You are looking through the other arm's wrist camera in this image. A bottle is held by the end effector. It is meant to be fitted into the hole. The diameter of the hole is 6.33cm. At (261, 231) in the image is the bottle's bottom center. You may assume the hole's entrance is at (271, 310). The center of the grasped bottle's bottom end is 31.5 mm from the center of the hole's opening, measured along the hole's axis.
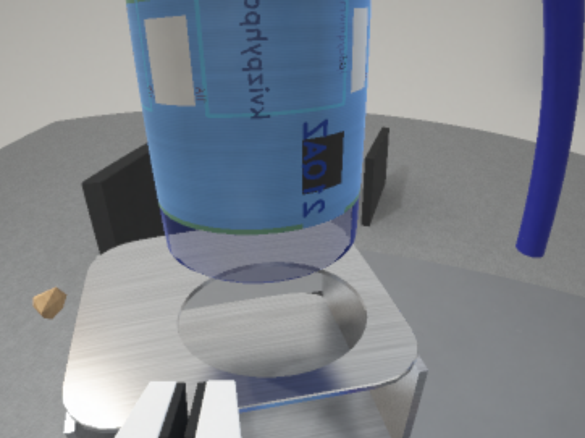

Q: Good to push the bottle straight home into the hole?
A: Not yet. Tilt the bottle's rear end 4° to the far side, pivoting on its bottom. Move the bottle 4.5 mm to the far side. Then push it straight in.

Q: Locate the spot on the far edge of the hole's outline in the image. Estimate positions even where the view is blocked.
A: (268, 262)

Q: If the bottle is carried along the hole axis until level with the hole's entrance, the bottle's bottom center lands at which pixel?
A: (266, 318)
